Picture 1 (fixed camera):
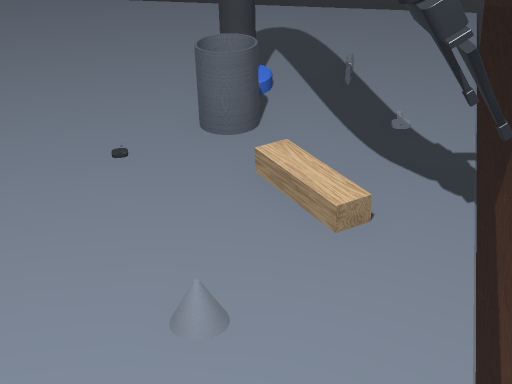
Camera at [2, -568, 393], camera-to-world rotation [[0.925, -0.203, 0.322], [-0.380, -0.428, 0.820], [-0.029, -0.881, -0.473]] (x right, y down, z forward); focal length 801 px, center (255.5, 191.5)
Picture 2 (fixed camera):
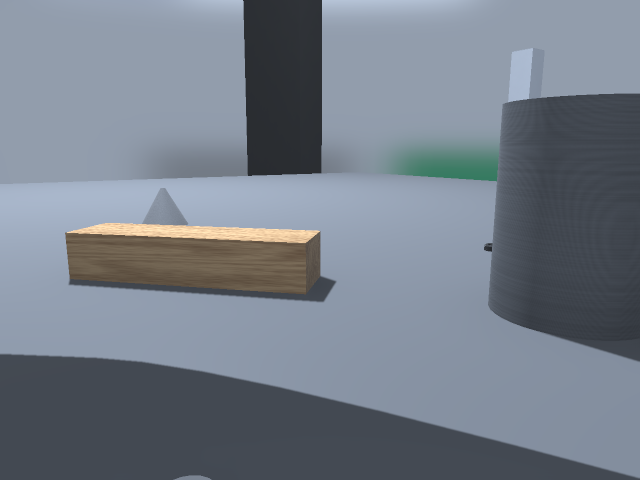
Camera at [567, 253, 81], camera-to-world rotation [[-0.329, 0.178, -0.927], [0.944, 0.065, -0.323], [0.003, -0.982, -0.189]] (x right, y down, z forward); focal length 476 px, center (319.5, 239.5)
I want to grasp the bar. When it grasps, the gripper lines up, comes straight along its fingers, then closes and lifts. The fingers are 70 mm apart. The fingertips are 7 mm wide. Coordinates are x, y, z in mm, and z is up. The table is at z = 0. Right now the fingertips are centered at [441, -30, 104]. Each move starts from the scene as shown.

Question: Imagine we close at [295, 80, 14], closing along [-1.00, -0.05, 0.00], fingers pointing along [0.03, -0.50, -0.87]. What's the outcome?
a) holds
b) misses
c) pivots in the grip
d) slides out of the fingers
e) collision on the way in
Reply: e

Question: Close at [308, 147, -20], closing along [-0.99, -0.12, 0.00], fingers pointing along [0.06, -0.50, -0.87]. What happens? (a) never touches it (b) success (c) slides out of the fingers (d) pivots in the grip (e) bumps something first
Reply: e

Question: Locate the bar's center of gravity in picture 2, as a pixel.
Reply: [195, 254]
